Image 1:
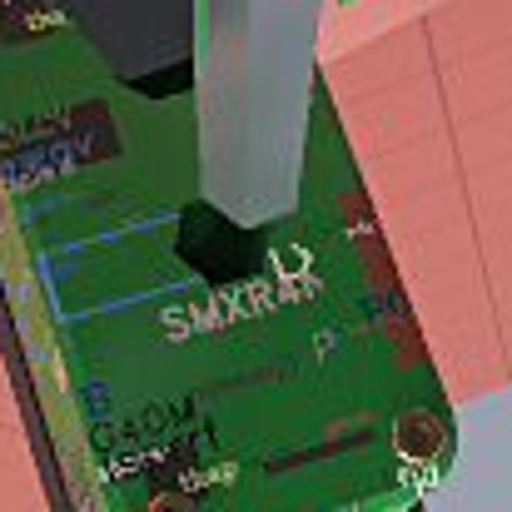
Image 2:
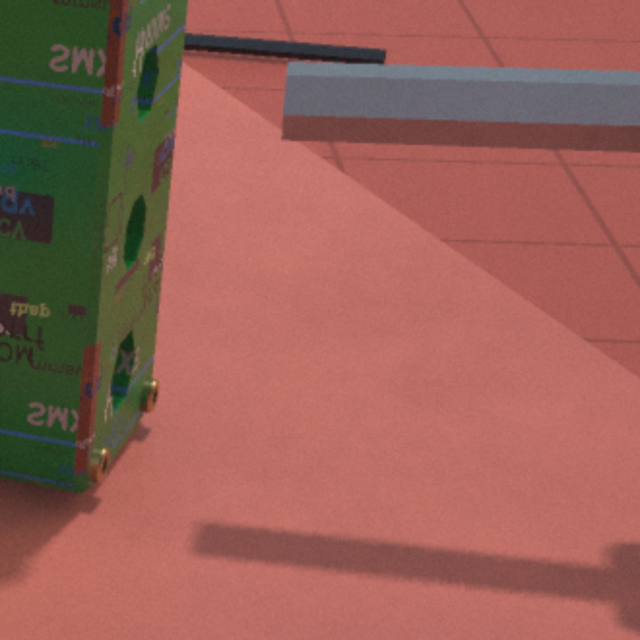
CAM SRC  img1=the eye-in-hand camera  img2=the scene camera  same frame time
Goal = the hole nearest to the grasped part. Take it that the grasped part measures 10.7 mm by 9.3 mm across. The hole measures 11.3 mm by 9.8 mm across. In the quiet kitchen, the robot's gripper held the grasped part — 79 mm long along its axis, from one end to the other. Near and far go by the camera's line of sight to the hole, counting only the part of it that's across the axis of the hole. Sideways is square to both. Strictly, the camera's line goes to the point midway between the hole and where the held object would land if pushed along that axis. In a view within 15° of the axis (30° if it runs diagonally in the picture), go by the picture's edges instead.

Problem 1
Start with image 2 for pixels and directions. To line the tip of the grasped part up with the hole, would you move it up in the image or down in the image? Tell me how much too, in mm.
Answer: 0 mm

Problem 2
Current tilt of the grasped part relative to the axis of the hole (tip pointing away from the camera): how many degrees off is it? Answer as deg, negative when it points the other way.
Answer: -9

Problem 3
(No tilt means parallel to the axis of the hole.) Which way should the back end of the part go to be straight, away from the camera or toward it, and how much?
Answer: Toward the camera, 9 degrees.

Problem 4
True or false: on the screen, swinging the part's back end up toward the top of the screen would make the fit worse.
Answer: True

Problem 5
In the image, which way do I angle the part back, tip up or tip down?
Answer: Tip up

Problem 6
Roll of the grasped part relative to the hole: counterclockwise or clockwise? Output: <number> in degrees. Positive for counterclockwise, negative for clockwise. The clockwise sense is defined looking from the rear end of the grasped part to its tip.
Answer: 3

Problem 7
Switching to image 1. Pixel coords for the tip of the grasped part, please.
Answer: (252,176)

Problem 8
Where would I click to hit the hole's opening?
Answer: (222,238)

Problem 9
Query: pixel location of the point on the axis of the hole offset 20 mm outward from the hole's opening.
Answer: (253,176)

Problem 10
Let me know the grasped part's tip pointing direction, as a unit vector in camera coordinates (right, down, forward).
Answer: [-0.02, 0.34, 0.94]

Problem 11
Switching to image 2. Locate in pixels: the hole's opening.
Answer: (147,82)

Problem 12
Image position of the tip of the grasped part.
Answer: (284,101)

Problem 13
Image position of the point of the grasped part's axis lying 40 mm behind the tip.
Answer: (586,110)

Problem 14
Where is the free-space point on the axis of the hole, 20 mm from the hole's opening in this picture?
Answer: (287,100)

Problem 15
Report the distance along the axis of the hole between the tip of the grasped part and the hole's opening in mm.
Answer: 20 mm

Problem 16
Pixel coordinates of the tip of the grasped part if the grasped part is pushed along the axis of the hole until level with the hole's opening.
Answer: (147,83)

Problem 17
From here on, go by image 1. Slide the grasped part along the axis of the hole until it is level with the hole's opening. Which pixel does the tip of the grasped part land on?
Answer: (222,237)

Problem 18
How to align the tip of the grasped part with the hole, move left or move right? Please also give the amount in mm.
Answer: 0 mm

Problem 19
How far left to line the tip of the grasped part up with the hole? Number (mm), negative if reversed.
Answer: 0

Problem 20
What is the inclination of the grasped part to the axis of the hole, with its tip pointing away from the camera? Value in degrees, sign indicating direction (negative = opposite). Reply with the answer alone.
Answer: 9

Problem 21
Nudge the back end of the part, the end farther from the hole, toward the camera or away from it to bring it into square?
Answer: Away from it
